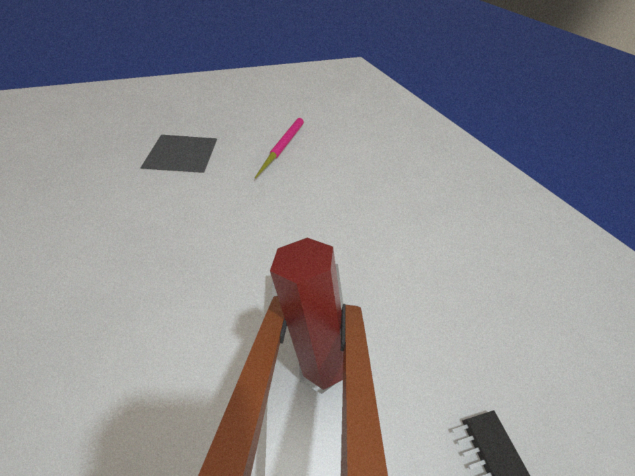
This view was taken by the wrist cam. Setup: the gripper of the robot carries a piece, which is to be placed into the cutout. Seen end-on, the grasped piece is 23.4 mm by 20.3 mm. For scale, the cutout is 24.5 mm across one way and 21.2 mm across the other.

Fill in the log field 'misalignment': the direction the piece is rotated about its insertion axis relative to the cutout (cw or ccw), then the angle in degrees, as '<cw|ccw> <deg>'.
cw 10

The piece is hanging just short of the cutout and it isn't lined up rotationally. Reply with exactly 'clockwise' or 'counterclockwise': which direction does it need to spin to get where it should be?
counterclockwise

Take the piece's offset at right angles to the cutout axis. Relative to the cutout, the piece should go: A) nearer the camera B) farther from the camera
B

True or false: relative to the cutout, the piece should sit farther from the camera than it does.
True

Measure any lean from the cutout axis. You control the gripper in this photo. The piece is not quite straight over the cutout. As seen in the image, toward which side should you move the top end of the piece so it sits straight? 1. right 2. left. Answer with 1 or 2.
1

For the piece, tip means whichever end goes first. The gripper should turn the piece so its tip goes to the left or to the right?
So the tip goes to the left.

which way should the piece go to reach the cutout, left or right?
left

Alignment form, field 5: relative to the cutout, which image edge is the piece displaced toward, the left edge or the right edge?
Right edge

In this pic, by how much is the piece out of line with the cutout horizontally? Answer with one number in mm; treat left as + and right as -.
-2 mm

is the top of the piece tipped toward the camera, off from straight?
no

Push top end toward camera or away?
toward
